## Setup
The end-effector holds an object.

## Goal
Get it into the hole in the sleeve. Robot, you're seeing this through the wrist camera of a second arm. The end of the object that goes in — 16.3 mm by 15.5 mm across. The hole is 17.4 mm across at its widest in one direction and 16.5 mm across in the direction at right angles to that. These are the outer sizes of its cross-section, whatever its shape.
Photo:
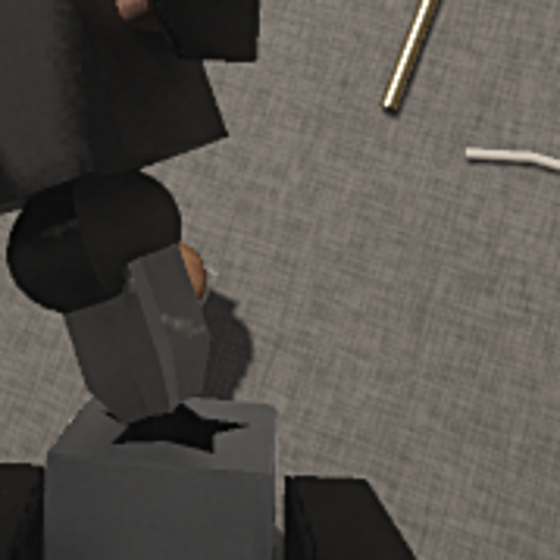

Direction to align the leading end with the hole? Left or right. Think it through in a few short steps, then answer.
Leading end at [160, 406], hole at [172, 426]
Gap along the axis ≈ 2.0 mm
Pushed straight in, it lands at [159, 423]
Its miss has a component of 12.6 px left
Scale that way ≈ 8.22 px/mm
Offset = 12.6 / 8.22 = 1.5 mm
Final answer: right
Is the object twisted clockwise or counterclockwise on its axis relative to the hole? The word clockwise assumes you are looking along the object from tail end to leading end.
clockwise
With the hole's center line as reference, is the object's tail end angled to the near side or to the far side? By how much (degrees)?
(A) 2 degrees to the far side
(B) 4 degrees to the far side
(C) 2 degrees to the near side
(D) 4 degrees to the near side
B
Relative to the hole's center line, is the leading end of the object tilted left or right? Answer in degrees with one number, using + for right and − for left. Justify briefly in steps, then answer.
Leading end at [160, 406]
50 mm back along its center line: [33, 26]
If it were straight, that would be at [176, 0]
The difference has a component of 144.1 px left
At about 7.85 px/mm, that's 144.1 / 7.85 = 18.4 mm
Its tail end leans asin(18.4 / 50) = 22° that way, so its leading end points right
Final answer: 22
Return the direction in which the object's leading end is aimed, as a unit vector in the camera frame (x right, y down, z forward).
[0.33, 0.94, -0.13]
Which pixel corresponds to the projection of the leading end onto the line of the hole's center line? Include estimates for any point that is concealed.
[172, 409]
